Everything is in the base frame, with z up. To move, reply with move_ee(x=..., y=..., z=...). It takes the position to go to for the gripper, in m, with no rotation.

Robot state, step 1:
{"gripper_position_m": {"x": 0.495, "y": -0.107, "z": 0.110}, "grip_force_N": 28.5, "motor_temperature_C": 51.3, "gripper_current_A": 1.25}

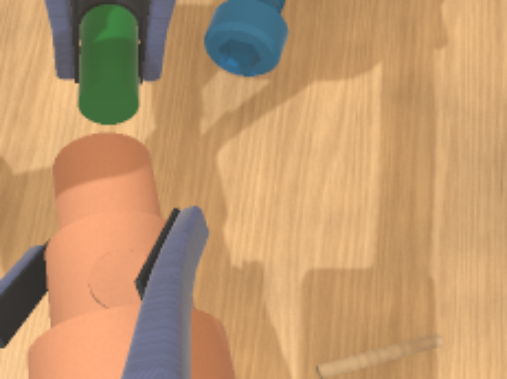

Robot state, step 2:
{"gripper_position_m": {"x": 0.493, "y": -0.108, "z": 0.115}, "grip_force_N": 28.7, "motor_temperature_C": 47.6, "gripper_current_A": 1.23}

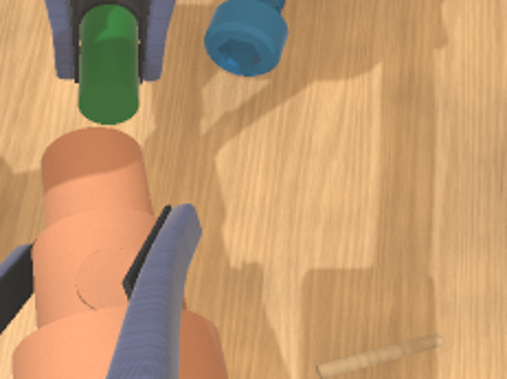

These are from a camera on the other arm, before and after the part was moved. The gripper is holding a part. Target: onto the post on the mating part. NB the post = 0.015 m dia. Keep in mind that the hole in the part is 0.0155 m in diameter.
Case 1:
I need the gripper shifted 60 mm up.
move_ee(x=0.493, y=-0.108, z=0.175)
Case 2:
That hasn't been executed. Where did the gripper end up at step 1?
{"x": 0.495, "y": -0.107, "z": 0.110}
